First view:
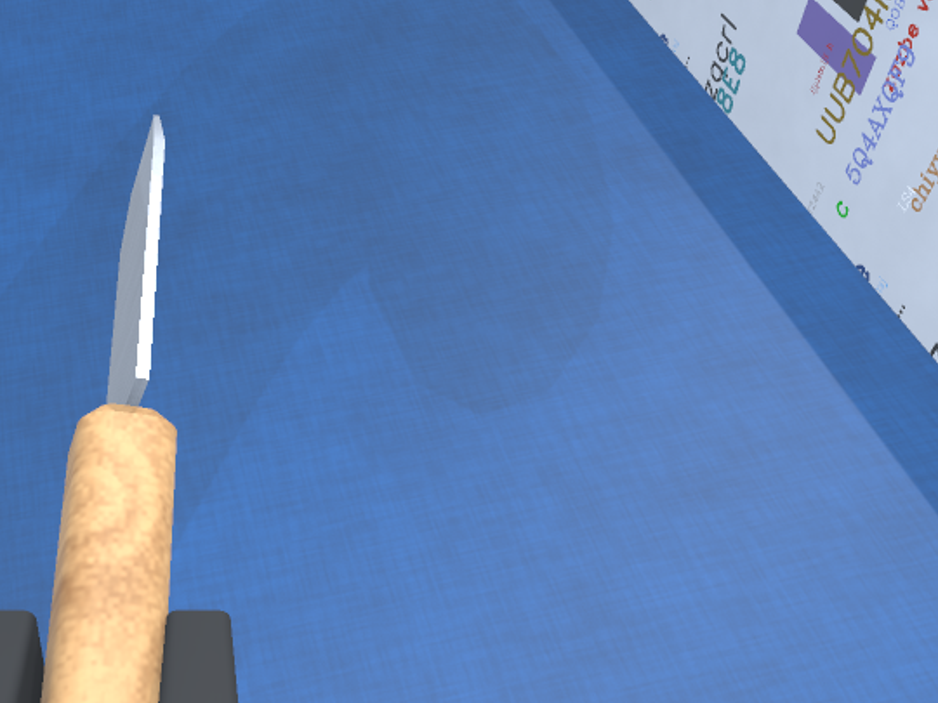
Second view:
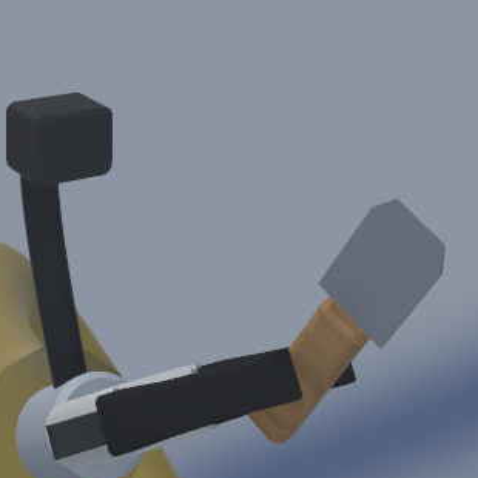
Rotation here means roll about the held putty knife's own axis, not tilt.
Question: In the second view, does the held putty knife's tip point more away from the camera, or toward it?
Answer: toward
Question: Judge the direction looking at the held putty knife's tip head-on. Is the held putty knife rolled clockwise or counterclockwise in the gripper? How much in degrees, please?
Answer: counterclockwise, 16.2 degrees
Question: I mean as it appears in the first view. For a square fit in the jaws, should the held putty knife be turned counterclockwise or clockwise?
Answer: counterclockwise
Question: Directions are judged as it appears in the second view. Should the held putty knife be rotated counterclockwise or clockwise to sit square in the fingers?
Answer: clockwise
